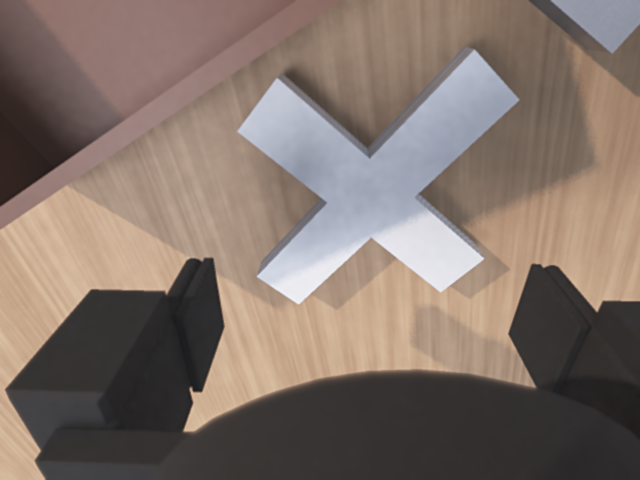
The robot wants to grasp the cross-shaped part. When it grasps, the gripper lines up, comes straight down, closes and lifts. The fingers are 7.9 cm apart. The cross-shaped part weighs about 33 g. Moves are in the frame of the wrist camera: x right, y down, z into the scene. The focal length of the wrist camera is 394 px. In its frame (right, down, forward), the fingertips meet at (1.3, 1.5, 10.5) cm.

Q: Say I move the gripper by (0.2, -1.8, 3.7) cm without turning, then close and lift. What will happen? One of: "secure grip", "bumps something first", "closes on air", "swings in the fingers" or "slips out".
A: bumps something first

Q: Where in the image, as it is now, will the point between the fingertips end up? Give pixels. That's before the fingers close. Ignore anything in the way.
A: (361, 230)

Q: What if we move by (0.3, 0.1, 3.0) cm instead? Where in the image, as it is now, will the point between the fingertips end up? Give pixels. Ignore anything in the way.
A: (365, 288)

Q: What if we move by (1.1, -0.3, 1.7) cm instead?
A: (395, 278)
